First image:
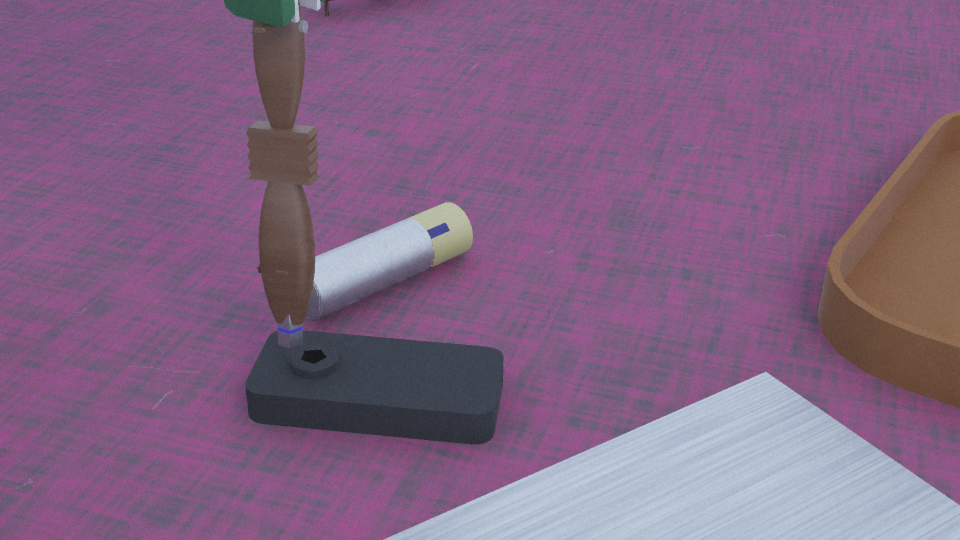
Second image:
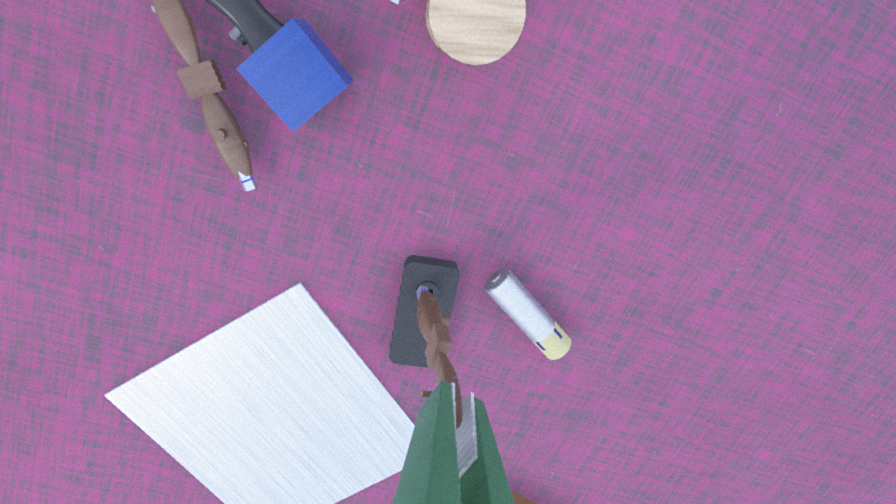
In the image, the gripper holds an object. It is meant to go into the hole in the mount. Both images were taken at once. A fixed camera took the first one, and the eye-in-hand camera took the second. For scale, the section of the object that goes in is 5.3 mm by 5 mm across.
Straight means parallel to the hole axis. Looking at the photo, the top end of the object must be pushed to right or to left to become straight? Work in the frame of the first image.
left

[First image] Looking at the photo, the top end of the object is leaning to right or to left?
right

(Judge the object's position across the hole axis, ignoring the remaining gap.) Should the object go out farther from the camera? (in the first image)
Yes

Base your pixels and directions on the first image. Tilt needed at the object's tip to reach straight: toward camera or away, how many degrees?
Away, 5.9°

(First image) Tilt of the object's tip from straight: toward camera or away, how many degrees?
Toward, 5.9°

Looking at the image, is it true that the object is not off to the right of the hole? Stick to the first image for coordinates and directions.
Yes

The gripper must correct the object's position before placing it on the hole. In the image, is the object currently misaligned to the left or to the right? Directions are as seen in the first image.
To the left
